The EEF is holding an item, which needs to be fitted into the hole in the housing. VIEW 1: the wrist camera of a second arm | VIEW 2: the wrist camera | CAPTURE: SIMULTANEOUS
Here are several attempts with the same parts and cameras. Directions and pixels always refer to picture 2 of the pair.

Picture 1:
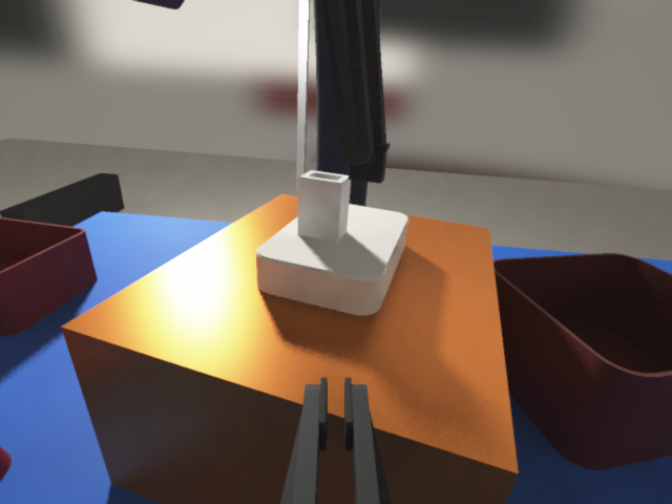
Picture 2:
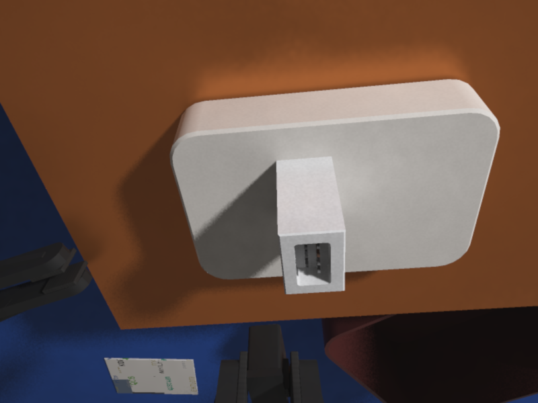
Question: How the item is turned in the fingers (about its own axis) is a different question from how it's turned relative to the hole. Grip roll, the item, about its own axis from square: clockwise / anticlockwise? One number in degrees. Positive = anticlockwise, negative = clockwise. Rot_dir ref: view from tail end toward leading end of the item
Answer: +8

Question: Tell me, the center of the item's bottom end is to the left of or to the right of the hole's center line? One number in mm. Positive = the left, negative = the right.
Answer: +13

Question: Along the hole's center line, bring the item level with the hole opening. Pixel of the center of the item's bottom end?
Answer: (268, 325)

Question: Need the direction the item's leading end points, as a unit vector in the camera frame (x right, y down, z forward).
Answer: [0.00, -0.61, 0.79]

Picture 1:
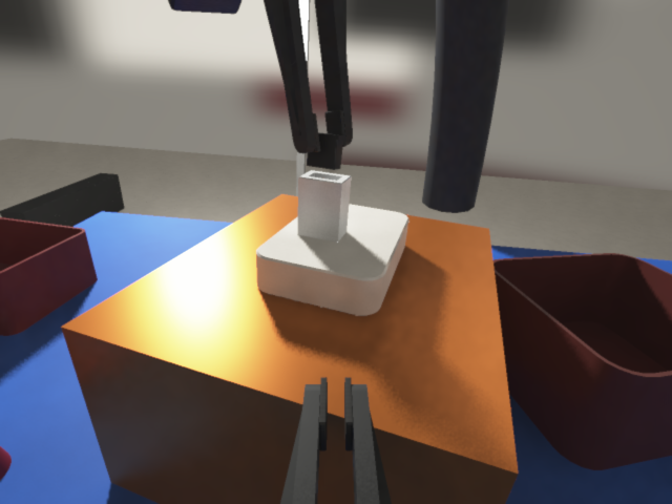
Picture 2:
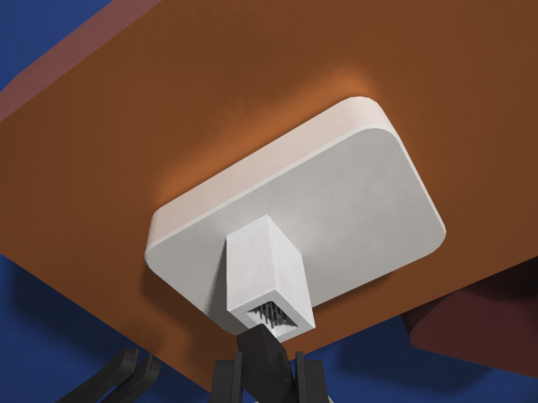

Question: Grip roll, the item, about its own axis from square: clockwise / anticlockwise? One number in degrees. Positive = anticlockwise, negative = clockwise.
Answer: +27

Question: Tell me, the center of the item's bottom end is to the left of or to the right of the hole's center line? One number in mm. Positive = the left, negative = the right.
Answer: +4

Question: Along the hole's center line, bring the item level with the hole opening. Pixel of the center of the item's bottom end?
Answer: (260, 326)

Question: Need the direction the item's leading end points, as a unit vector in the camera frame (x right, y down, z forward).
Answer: [-0.19, -0.55, 0.82]

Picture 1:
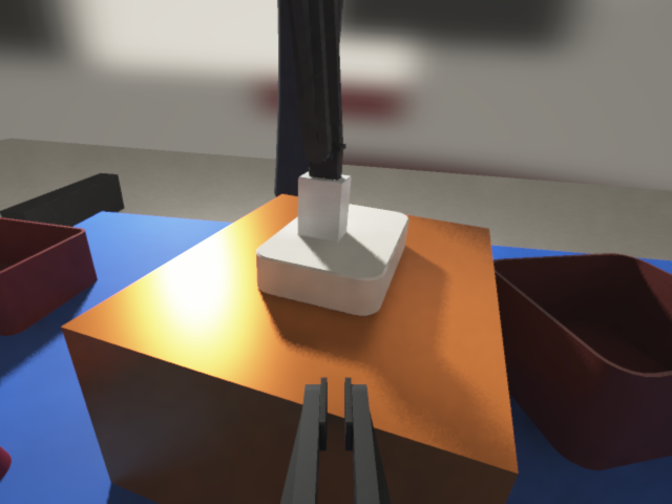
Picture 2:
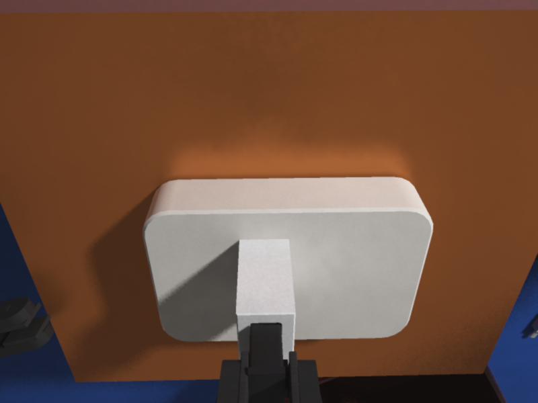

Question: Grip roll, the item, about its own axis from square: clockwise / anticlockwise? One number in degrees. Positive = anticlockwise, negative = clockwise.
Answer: 0

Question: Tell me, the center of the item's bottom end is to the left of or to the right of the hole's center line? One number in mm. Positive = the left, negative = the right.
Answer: 0

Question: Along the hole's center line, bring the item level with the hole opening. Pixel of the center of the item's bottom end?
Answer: (265, 340)

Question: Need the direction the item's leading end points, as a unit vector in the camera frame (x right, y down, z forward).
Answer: [-0.02, -0.57, 0.82]

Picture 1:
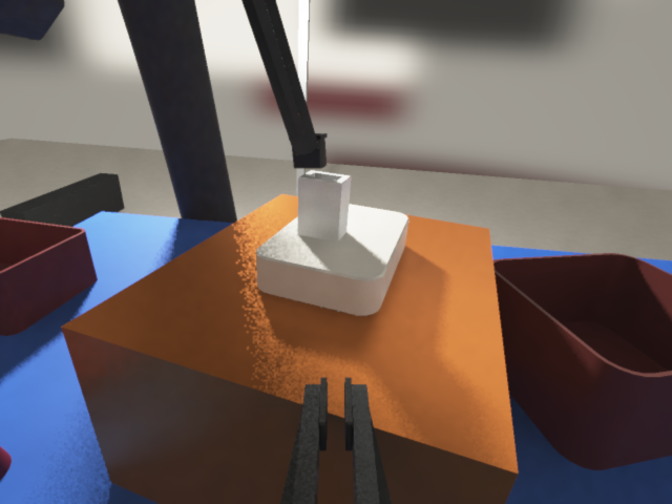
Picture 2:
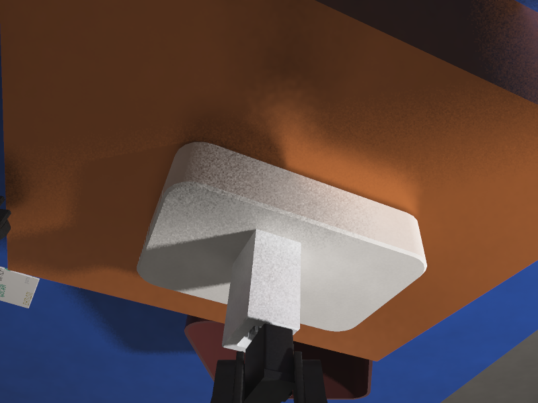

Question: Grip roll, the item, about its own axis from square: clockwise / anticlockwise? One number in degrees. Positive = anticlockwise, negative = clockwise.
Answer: -23

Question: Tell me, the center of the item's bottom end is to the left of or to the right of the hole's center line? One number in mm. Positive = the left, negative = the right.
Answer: -3

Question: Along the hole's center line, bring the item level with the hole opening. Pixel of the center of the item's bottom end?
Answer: (269, 327)

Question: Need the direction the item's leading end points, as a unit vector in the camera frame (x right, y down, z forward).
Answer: [0.00, -0.66, 0.76]
